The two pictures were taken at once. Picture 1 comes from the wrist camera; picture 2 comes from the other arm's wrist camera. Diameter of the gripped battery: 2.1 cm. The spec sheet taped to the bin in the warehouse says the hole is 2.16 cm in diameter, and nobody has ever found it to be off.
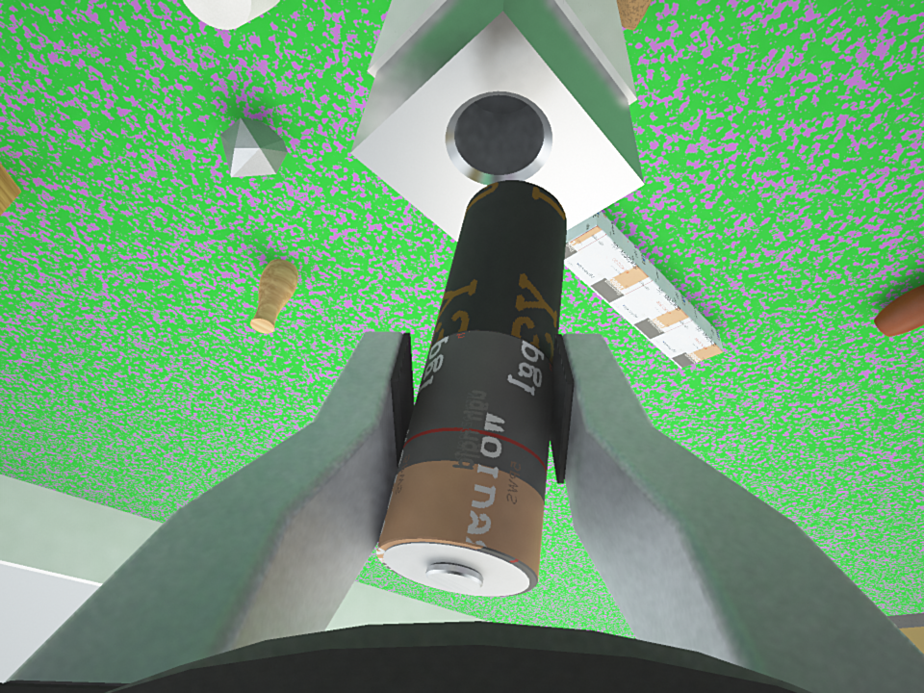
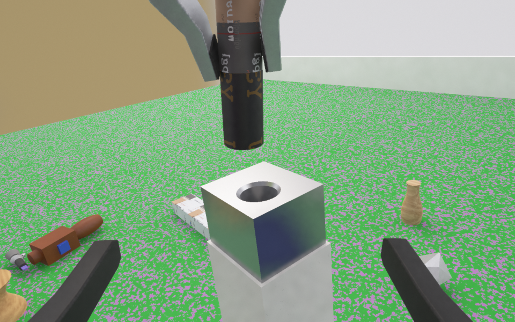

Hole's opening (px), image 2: [258, 191]
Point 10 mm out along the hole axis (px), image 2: [256, 175]
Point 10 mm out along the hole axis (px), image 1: [497, 168]

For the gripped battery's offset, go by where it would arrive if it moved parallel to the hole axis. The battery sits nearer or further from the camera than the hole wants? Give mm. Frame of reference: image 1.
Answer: Nearer, 1 mm.

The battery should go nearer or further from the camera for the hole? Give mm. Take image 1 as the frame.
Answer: Further, 1 mm.

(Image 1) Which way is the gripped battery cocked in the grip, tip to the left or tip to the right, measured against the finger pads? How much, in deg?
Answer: 8° right
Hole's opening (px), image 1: [498, 142]

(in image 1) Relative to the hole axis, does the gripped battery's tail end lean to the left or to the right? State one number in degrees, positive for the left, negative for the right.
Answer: 5

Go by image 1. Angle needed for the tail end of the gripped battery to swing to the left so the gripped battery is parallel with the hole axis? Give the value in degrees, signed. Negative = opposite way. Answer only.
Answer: -5
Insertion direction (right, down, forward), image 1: [0.07, -0.79, 0.61]
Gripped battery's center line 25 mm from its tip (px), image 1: [500, 312]

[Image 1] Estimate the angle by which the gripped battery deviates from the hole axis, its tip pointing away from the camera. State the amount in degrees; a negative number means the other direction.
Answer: 2

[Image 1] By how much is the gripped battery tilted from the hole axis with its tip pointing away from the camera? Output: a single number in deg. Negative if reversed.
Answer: 2
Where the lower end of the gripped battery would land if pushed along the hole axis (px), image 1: [517, 139]
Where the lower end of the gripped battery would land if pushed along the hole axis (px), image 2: [250, 192]
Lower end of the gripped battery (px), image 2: [243, 143]

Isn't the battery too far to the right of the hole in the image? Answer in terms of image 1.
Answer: Yes
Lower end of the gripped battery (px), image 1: [515, 222]
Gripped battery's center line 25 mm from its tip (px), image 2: [242, 96]
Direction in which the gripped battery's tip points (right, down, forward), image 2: [0.02, 0.91, 0.41]

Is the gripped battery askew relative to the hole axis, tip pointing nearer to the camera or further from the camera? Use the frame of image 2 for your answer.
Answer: Further

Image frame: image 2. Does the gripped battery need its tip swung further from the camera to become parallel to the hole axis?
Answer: No
